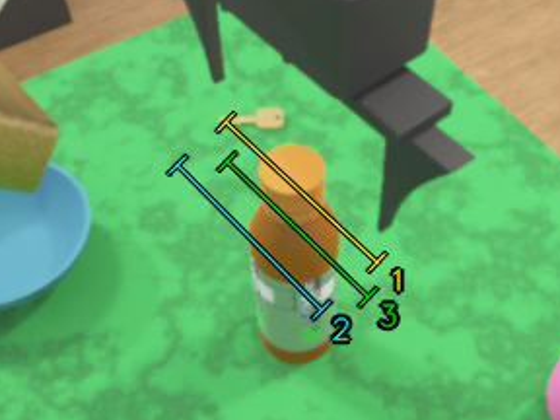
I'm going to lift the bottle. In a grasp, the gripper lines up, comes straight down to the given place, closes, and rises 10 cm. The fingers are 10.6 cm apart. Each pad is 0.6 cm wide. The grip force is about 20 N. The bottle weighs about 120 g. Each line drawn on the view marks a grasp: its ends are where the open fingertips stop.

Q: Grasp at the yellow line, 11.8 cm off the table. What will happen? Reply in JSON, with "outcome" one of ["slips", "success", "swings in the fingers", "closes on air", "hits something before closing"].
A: {"outcome": "success"}
